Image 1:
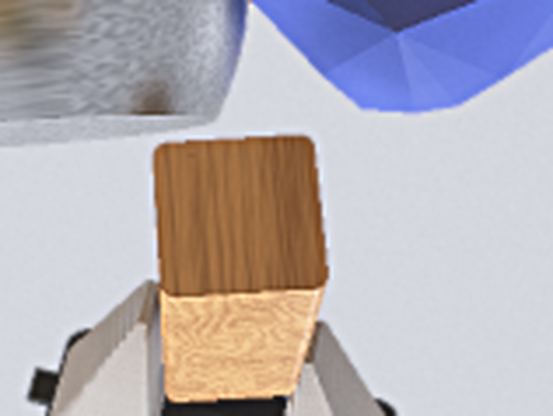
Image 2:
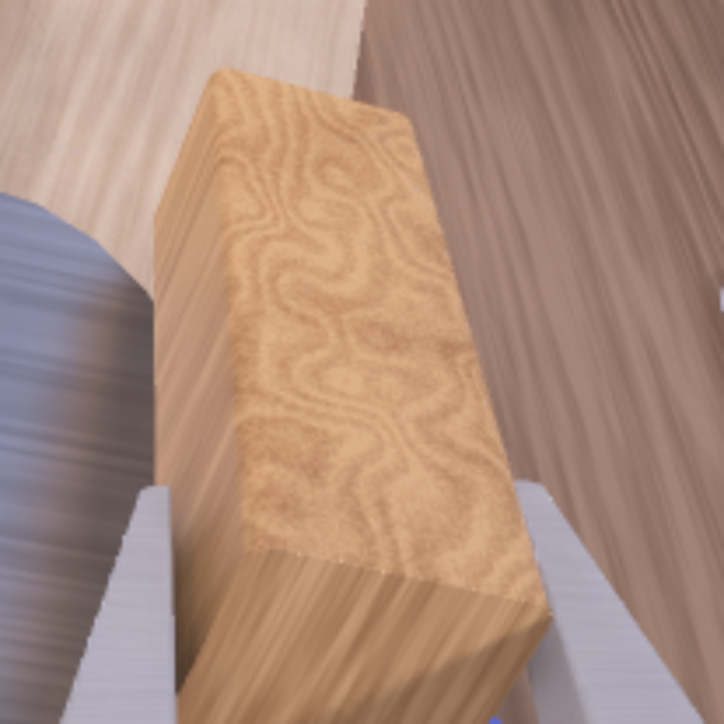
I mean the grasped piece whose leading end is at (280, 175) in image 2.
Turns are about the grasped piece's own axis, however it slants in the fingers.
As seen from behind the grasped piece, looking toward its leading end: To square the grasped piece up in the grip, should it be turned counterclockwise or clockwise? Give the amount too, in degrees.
17.6° counterclockwise
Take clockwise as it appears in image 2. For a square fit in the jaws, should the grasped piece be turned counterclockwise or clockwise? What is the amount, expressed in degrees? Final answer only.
17.6° counterclockwise
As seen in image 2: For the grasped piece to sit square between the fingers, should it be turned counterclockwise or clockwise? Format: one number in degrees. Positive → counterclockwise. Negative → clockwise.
17.6
